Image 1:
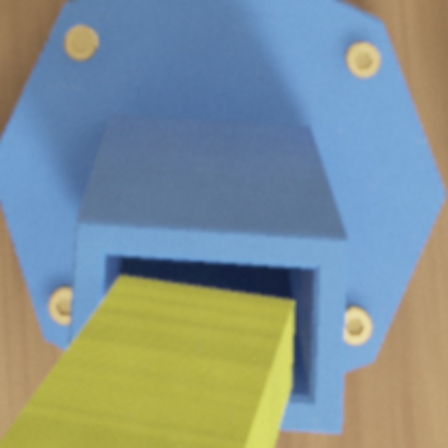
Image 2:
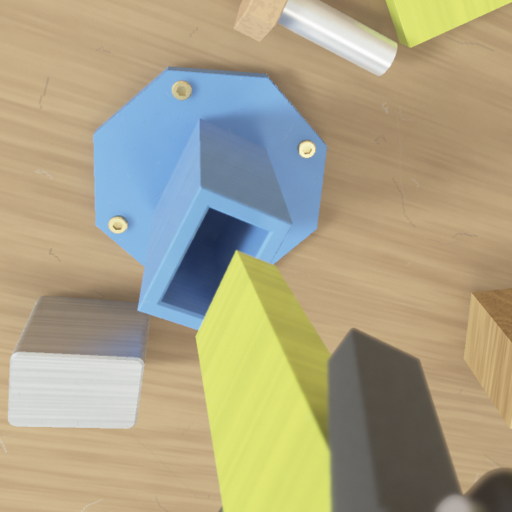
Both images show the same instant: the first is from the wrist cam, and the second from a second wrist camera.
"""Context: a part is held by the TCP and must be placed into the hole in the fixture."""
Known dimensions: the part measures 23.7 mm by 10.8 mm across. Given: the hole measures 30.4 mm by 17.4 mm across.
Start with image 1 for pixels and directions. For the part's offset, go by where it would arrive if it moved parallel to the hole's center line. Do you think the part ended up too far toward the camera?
Yes

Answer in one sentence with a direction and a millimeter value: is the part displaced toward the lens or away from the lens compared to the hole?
It is displaced 4.9 mm toward the lens.

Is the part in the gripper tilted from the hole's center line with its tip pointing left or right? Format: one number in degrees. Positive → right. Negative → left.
11

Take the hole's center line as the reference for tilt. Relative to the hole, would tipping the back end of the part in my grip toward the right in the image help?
Yes

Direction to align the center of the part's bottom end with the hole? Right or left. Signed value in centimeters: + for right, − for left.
0.04

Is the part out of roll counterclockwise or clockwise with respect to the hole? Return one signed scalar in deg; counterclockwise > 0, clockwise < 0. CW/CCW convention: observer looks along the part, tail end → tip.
0
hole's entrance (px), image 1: (206, 326)
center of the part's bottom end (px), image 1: (204, 329)
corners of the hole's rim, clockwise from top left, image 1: (104, 256), (315, 270), (310, 398), (98, 383)
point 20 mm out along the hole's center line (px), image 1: (206, 391)
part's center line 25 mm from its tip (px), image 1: (160, 419)
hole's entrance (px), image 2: (215, 268)
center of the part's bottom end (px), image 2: (235, 299)
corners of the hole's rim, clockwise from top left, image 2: (209, 208), (269, 232), (220, 322), (160, 302)
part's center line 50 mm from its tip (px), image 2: (277, 416)
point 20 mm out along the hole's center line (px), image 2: (217, 311)
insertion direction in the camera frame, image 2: [-0.19, -0.36, 0.91]
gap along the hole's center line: 1.33 cm
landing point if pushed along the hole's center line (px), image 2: (232, 272)
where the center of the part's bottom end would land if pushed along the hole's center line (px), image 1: (204, 290)

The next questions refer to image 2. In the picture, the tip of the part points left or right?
left

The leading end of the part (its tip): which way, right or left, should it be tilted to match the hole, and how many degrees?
Right, 5°

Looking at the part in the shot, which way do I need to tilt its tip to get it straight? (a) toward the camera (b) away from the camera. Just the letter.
a
